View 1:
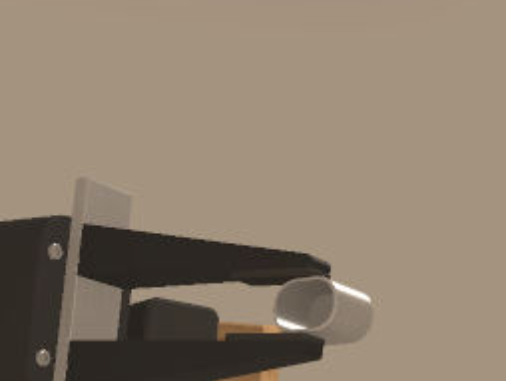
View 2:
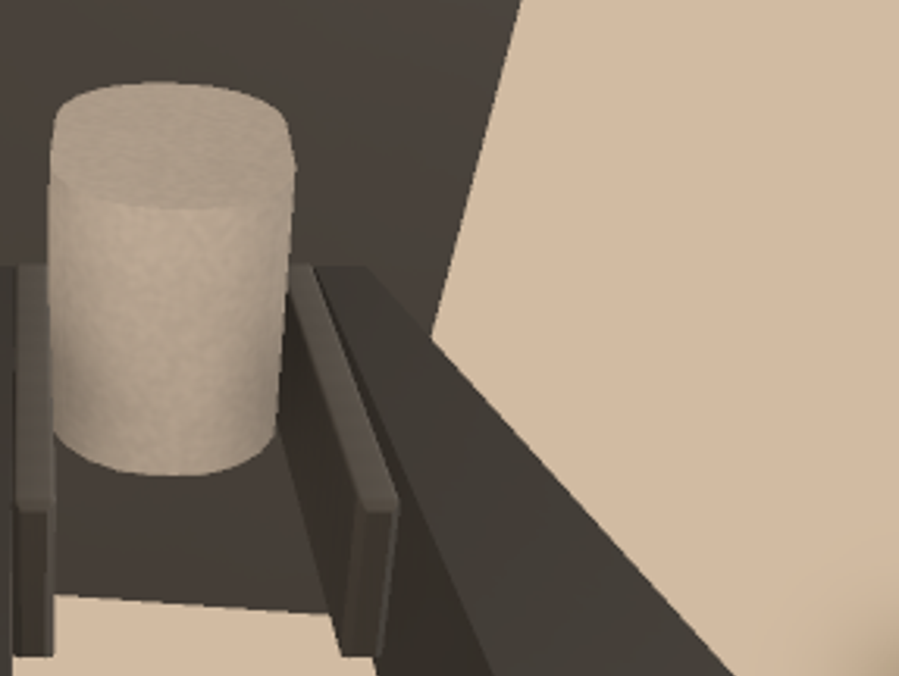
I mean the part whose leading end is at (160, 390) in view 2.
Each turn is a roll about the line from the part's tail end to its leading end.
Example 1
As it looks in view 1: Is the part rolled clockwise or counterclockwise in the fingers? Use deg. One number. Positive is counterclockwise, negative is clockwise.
4
